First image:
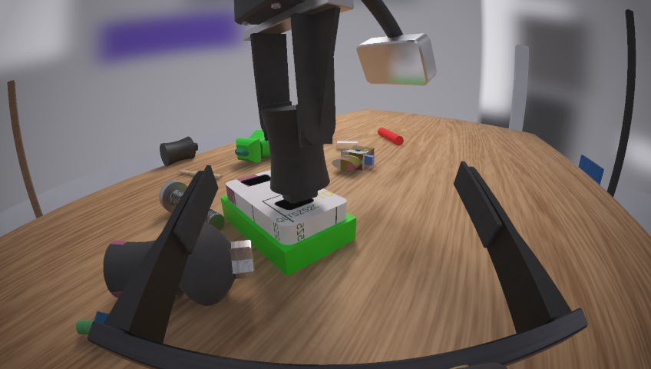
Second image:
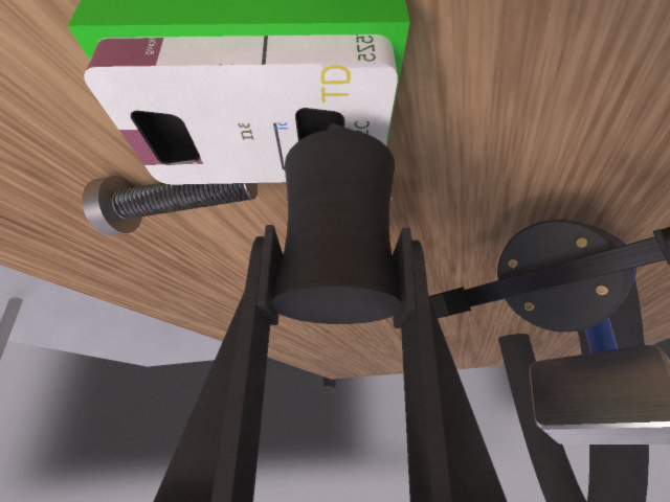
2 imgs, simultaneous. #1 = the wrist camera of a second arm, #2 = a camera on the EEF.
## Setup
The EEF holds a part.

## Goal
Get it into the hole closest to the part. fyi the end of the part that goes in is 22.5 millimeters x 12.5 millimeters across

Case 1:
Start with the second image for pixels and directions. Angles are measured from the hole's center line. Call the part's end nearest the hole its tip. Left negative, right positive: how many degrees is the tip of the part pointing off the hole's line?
3°
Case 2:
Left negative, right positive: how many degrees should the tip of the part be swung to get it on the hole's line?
-3°
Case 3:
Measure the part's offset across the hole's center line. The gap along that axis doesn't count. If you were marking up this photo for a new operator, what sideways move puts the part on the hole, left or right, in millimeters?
Left, 7 mm
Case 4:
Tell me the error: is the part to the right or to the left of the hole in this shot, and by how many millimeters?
To the right, 7 millimeters
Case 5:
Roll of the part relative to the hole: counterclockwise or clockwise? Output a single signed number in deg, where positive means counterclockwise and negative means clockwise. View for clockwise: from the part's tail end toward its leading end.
-12
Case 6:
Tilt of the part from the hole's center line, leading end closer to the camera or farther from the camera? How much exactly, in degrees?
2° closer
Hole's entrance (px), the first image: (295, 201)
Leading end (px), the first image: (301, 197)
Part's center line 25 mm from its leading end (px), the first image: (297, 160)
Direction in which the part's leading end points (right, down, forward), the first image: [0.06, 0.93, 0.36]
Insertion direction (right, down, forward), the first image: [0.00, 0.93, 0.38]
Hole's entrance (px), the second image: (321, 137)
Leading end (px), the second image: (339, 148)
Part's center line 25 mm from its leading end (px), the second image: (338, 209)
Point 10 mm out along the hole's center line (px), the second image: (321, 159)
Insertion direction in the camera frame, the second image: [-0.03, -0.89, 0.45]
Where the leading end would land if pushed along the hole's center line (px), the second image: (339, 136)
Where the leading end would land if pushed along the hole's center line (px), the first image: (301, 204)
